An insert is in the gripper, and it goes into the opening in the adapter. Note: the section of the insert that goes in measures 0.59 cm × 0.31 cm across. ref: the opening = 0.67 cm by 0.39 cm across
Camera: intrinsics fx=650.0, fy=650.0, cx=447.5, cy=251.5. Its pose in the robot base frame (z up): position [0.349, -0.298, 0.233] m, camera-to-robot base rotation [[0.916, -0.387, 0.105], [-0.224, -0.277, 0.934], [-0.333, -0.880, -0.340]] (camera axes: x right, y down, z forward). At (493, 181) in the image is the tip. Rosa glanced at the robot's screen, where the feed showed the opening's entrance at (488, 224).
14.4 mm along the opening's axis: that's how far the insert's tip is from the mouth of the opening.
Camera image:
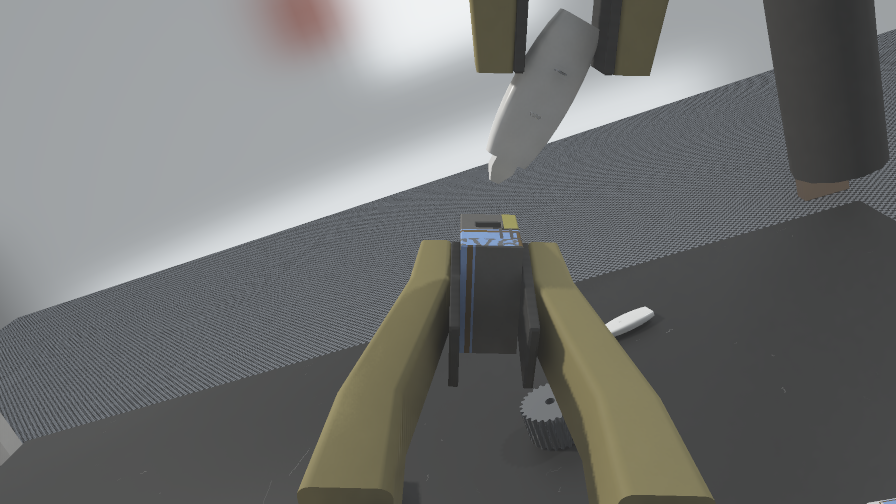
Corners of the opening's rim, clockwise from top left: (475, 221), (500, 222), (501, 227), (475, 226)
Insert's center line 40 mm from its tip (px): (577, 26)
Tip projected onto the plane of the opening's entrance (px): (491, 236)
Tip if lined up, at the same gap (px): (490, 171)
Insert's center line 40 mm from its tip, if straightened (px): (501, 5)

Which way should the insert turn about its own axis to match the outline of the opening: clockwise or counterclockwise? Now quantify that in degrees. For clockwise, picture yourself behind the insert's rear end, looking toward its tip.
Clockwise, 13°

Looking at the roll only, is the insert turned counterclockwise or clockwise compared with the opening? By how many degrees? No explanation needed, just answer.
Counterclockwise, 13°

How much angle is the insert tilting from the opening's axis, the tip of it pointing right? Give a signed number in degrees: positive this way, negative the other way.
-26

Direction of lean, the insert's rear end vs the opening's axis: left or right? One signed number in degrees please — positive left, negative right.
-26

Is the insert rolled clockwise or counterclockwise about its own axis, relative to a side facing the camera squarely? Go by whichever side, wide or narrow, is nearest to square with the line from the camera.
Counterclockwise

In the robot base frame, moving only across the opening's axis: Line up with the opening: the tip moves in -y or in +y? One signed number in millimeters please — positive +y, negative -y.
9

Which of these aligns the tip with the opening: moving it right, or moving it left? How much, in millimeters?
Left, 1 mm

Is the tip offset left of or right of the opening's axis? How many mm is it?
Right, 1 mm

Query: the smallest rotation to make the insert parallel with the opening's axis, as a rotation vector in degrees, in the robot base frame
[-4, -25, -1]

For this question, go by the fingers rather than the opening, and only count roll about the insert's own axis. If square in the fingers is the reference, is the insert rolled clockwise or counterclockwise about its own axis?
Counterclockwise

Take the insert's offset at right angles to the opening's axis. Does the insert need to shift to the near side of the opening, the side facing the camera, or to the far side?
far

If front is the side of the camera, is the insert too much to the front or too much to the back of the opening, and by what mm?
Too much to the front, 9 mm.

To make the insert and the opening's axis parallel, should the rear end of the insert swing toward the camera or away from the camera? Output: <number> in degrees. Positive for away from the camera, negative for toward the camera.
-4

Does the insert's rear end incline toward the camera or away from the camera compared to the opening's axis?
Away

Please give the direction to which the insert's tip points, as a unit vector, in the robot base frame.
[-0.70, 0.16, -0.69]
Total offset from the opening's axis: 9 mm
